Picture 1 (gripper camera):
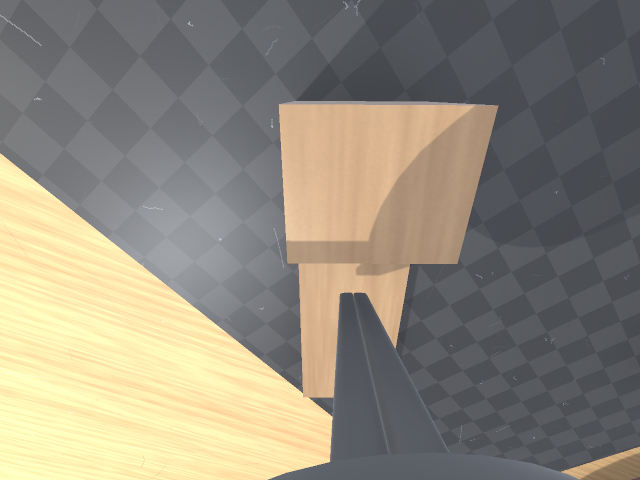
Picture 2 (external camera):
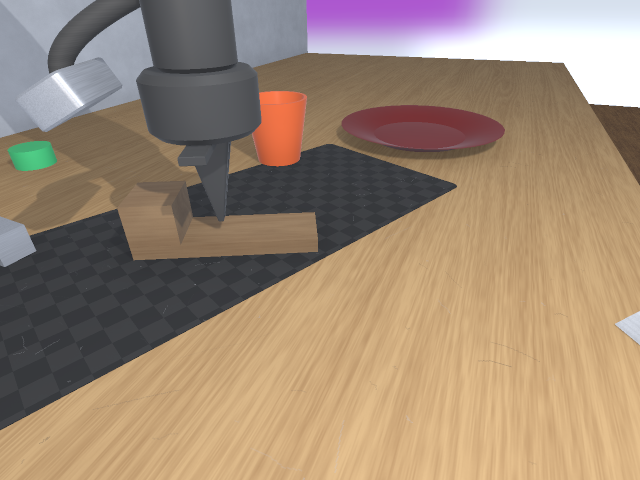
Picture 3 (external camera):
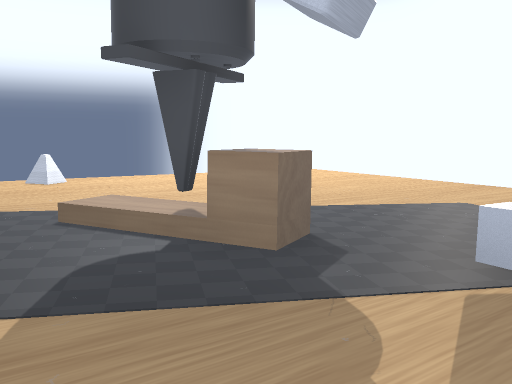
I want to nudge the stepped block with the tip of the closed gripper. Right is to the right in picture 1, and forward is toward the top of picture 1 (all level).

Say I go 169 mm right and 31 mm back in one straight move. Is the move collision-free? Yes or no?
No
